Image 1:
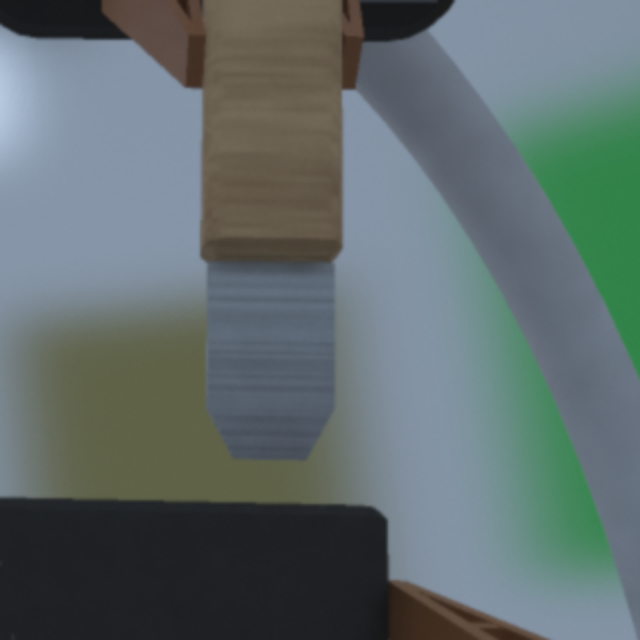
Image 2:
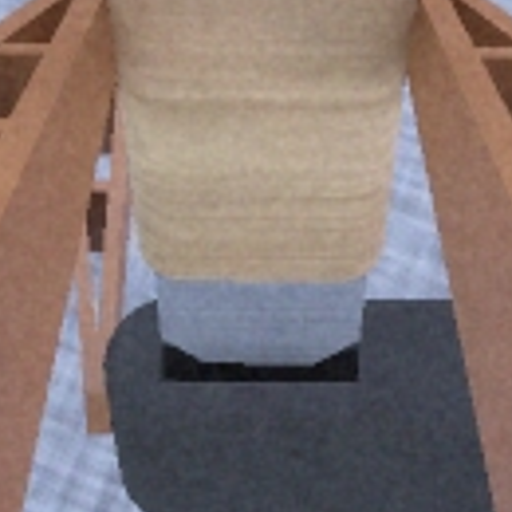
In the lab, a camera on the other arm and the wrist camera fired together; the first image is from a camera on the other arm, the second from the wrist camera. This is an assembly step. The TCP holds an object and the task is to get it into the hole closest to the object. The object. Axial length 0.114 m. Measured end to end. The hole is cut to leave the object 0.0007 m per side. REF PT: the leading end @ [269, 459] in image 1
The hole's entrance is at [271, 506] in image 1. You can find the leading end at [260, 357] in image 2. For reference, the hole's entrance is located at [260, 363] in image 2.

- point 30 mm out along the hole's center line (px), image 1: [272, 312]
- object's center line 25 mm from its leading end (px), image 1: [270, 301]
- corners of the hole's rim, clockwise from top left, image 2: [162, 344], [358, 346], [359, 381], [161, 379]
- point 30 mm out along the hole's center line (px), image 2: [261, 241]
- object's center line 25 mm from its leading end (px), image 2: [260, 254]
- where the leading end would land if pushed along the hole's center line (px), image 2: [260, 384]
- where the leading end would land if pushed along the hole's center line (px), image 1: [269, 507]
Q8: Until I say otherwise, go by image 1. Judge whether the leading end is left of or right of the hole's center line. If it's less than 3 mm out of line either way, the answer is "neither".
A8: neither
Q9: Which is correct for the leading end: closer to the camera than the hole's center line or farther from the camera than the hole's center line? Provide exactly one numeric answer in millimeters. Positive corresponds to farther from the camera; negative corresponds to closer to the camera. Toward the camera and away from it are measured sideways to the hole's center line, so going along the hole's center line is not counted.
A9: +2
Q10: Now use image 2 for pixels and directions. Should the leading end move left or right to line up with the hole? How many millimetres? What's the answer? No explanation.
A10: 0 mm
